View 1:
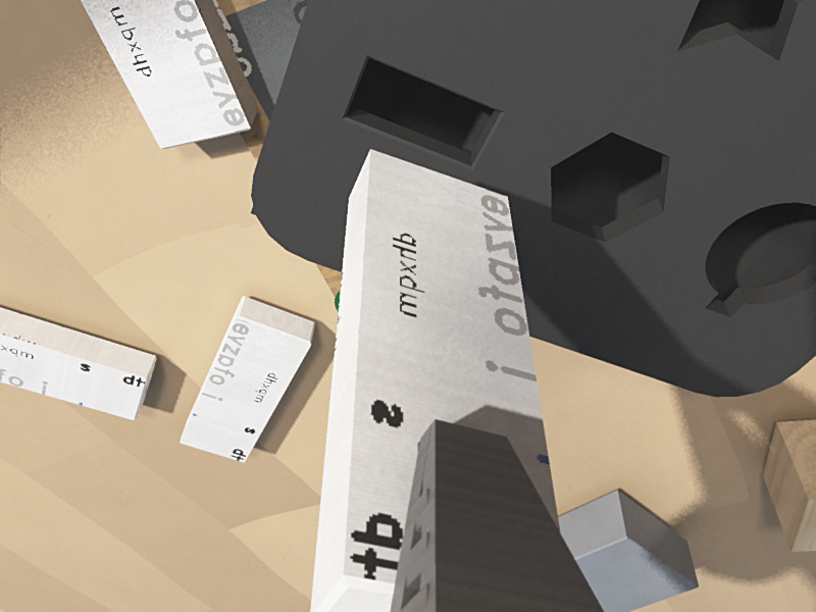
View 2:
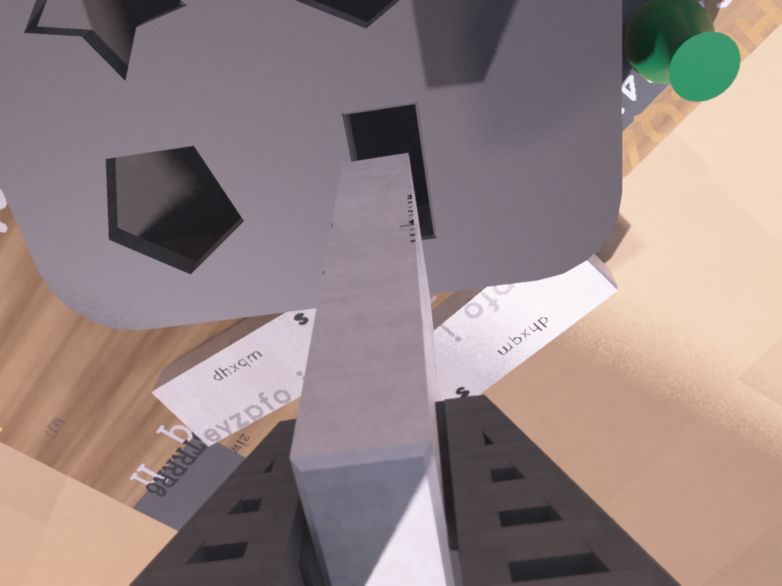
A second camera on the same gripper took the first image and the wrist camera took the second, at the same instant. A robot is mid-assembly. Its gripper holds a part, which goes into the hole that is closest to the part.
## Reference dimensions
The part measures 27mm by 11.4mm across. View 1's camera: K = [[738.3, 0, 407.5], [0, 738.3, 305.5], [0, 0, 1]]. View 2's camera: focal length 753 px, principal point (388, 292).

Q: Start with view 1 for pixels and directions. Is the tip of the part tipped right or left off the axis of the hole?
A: left
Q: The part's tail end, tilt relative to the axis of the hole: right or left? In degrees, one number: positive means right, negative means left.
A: 3
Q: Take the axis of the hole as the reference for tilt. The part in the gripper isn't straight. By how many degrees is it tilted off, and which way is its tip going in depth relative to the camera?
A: 3°, tip toward the camera
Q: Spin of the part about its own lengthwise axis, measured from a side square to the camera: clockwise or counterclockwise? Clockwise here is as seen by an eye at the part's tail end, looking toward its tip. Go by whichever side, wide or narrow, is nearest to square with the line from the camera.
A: clockwise
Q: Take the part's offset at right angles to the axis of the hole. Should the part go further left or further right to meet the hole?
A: left
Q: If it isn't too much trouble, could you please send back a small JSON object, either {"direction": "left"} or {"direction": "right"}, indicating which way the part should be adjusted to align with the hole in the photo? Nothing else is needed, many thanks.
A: {"direction": "left"}
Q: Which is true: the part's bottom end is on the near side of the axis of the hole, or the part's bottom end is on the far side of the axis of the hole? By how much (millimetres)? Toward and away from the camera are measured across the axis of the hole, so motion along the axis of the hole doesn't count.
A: 1 mm to the far side
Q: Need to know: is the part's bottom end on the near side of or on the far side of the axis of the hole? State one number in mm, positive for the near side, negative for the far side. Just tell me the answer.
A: -1
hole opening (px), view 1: (422, 115)
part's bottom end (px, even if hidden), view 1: (428, 194)
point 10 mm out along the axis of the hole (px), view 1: (421, 139)
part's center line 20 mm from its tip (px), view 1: (430, 266)
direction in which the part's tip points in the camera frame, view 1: [0.00, -0.71, 0.71]
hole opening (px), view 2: (391, 178)
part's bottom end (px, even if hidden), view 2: (387, 228)
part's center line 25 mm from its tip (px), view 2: (387, 292)
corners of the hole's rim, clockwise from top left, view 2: (345, 115), (415, 104), (434, 236), (370, 244)
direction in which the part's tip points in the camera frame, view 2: [0.00, -0.46, 0.89]
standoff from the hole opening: 29 mm
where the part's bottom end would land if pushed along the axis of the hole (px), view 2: (390, 169)
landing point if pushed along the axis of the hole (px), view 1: (431, 120)
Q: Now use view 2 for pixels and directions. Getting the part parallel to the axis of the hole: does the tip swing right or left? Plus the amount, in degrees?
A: 1° right
